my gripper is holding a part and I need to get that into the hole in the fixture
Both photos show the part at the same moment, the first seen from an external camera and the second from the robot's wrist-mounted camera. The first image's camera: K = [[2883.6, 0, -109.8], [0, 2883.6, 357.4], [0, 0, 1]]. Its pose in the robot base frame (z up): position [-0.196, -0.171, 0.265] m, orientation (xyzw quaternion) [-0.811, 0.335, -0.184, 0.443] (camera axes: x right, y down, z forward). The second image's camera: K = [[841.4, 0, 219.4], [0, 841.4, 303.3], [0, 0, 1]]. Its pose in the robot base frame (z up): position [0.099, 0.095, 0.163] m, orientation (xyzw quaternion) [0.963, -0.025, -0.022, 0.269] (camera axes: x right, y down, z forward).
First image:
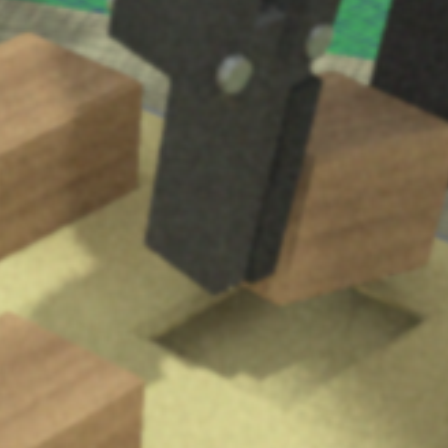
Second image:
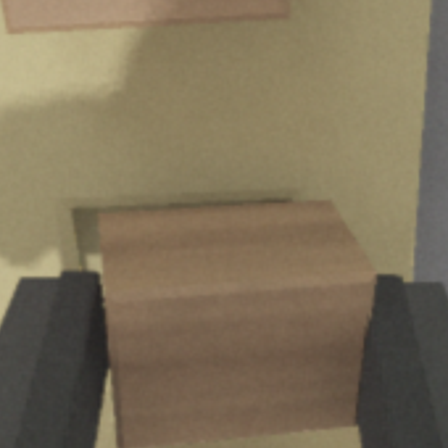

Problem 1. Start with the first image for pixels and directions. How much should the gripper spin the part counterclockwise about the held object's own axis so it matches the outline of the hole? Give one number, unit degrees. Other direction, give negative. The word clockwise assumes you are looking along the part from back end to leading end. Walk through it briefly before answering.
Across its leading end, its midline runs from [235, 226] to [350, 286]
Matched to the hole, that would run from [231, 226] to [353, 285]
So it's rolled about 4° clockwise
Final answer: 4
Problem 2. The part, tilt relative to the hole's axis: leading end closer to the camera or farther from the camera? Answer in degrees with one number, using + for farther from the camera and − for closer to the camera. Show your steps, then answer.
If it were straight, the part would be seen about 60° from end-on
It's seen about 68° from end-on
Its back end leans 68 - 60 = 8° farther from the camera, so its leading end points closer to the camera
Final answer: -8
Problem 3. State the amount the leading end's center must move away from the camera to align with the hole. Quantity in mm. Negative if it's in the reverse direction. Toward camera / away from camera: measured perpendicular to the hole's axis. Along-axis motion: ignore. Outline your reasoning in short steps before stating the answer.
The first image: leading end at [291, 255], hole at [288, 322]
The second image: leading end at [214, 279], hole at [186, 279]
Let g be the gap along the axis, d the offset away from the first image's camera, and s the offset to the right in the first image
s ≈ -0.4 mm
In the first image it looks 9.3 mm out along the axis: 0.85 g + 0.52 d = 9.3
In the second image it looks -0.6 mm out along the axis: 0.5 g - 0.63 d + 0.6 s = -0.6
Solving: g = 7.1 mm, d = 6.2 mm
Final answer: -6.2
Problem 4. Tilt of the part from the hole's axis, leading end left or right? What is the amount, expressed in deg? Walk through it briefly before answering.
Leading end at [291, 255]
20 mm back along its center line: [322, 124]
If it were straight, that would be at [303, 130]
The difference has a component of 18.6 px right
At about 7.34 px/mm, that's 18.6 / 7.34 = 2.5 mm
Its back end leans asin(2.5 / 20) = 7° that way, so its leading end points left
Final answer: Left, 7 degrees
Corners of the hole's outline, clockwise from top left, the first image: [145, 332], [292, 248], [430, 311], [285, 402]
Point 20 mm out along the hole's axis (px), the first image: [300, 197]
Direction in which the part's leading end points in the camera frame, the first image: [-0.15, 0.89, 0.43]
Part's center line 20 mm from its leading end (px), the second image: [240, 359]
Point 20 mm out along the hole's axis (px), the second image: [177, 354]
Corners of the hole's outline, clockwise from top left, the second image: [68, 210], [293, 201], [295, 343], [92, 349]
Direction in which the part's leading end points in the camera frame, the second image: [-0.16, -0.52, 0.84]
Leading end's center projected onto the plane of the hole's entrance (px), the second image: [216, 255]
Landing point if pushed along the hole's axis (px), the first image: [288, 299]
